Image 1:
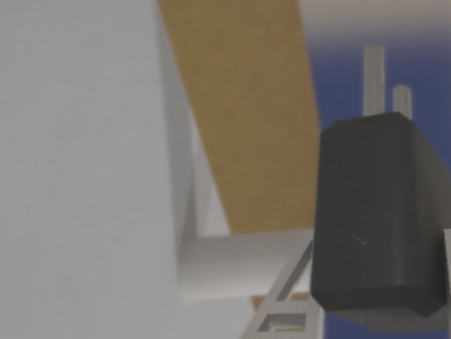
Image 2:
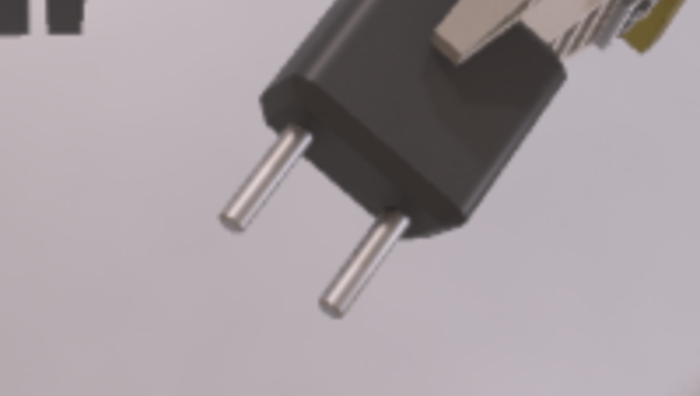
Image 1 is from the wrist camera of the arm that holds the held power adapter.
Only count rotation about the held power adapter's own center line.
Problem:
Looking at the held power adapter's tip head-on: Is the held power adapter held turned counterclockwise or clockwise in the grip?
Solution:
clockwise
